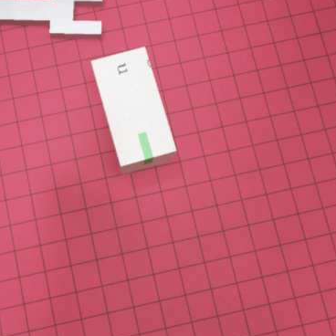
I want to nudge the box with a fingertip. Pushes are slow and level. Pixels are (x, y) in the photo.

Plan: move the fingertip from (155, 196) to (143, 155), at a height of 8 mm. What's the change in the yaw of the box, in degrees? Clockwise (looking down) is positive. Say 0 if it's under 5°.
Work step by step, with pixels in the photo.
In the photo, it goes mostly up.
The center of mass is at (132, 113). Projected to the push's height, it's at (132, 118).
The push's line passes through the center of mass.
Pushing up, through the center of mass, slides it with almost no turn.
Answer: 0
